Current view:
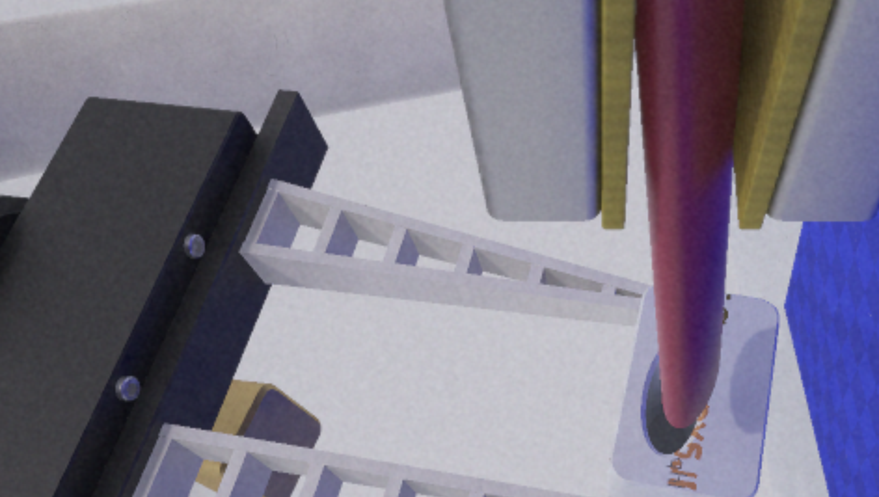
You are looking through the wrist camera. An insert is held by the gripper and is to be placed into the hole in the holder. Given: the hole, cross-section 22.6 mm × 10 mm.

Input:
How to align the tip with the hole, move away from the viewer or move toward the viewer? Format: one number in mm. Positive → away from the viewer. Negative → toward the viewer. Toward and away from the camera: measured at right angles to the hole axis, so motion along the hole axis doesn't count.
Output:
1

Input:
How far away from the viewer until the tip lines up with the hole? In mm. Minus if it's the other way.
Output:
1

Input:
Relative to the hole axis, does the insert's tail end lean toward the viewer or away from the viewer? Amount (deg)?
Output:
1° away

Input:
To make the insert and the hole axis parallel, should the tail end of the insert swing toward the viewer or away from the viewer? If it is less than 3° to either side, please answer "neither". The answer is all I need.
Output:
neither

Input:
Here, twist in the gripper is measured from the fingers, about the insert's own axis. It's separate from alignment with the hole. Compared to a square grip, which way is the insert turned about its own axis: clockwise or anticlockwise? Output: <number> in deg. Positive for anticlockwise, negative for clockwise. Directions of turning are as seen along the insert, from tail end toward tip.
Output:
-15

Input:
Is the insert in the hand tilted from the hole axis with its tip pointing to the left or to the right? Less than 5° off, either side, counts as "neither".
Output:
Right

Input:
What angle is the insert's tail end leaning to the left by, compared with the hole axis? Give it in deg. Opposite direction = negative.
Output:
7

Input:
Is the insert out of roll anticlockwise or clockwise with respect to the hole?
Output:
Clockwise

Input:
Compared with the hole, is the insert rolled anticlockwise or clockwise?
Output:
Clockwise

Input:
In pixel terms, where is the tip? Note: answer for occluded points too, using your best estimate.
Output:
(691, 371)

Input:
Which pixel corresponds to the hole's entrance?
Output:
(675, 395)

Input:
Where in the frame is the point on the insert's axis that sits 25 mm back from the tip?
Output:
(691, 280)

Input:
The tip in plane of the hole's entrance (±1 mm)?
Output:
No

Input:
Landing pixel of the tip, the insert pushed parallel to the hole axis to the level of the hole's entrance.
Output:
(684, 399)

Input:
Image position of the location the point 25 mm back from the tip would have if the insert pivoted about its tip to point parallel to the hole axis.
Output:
(712, 287)
